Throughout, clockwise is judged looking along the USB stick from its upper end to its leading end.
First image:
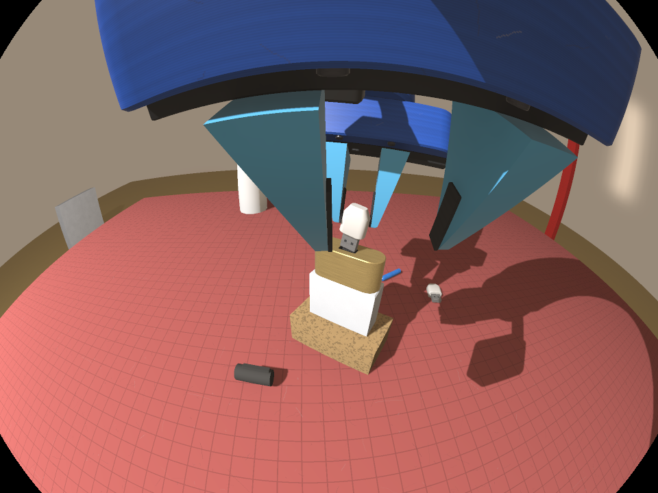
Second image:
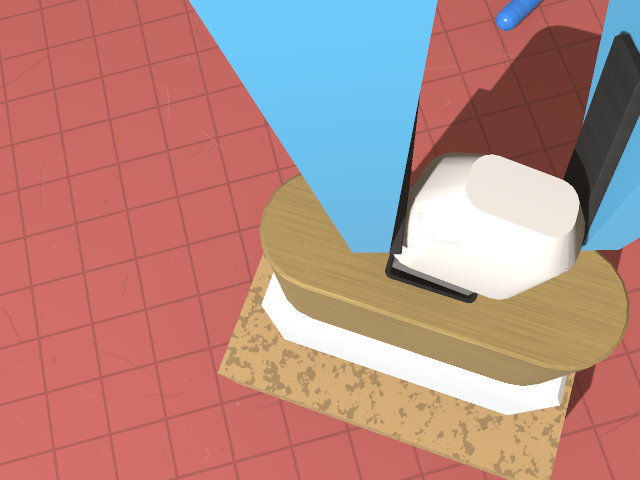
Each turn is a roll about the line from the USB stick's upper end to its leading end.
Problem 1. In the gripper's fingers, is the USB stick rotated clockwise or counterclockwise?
clockwise

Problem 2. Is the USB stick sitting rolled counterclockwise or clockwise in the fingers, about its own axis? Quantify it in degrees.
20° clockwise
